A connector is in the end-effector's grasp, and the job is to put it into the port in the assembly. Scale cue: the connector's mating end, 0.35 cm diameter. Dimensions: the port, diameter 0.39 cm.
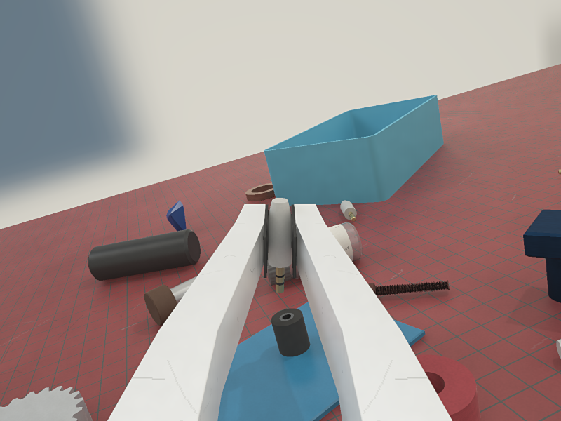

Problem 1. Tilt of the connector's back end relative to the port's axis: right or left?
right
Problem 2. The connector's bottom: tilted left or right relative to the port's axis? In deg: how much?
left, 13°
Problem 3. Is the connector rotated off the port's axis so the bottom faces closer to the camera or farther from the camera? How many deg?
farther, 7°
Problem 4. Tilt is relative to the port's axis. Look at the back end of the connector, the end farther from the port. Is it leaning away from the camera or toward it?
Toward it
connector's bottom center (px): (279, 291)
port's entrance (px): (286, 316)
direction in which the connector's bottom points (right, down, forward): [0.00, 0.93, 0.37]
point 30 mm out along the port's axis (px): (269, 252)
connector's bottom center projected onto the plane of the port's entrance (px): (286, 316)
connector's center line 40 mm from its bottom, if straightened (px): (255, 202)
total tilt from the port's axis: 15°
